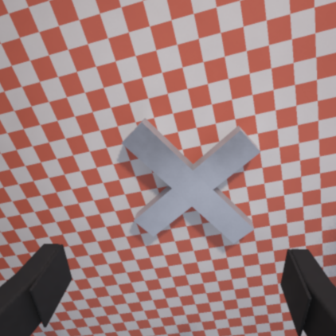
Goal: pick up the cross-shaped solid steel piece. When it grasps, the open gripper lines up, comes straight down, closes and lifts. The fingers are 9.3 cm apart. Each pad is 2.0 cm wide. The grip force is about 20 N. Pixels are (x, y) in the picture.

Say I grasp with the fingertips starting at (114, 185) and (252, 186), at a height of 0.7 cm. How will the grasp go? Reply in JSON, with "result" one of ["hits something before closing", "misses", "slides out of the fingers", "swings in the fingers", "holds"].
{"result": "holds"}
